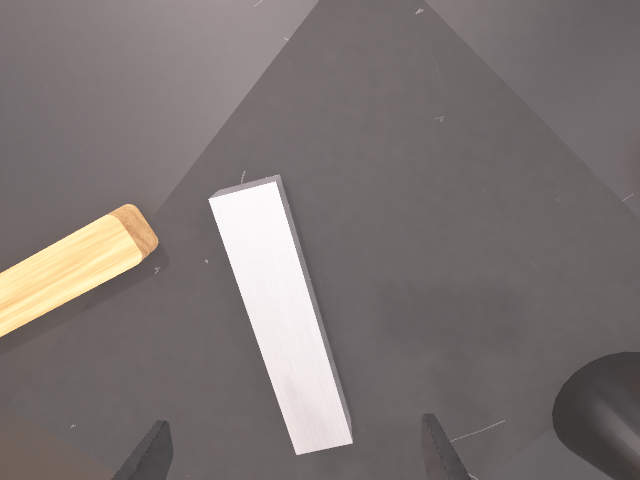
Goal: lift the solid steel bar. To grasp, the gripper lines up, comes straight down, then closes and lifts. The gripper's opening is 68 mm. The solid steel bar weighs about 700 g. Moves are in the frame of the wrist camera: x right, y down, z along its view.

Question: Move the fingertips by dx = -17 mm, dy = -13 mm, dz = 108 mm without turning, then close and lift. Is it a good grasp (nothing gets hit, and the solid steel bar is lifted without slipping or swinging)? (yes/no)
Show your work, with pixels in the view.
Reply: Open fingertips: [207, 320] and [340, 316]
Their height above the table: 9 mm
Way in: clear.
The fingers overlap it by 11 mm from their tips.
They meet a corner or a slope.
That's too steep for friction to hold.
Answer: no
